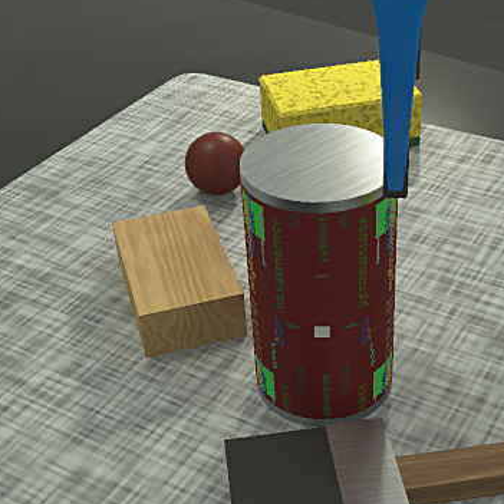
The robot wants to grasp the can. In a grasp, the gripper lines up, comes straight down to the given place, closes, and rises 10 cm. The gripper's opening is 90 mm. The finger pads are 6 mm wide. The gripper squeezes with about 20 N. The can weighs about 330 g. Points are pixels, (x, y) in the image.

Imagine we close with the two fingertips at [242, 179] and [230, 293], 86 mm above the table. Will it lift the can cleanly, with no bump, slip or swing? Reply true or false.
false
